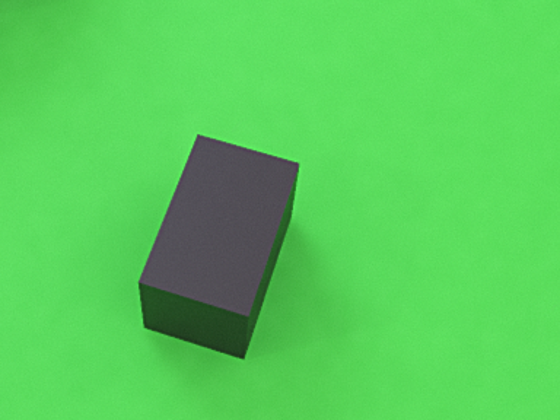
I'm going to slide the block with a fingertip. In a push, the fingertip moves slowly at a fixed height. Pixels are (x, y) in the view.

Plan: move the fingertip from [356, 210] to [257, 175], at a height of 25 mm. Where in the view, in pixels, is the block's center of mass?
[220, 246]

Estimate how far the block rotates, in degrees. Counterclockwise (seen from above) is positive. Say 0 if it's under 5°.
35
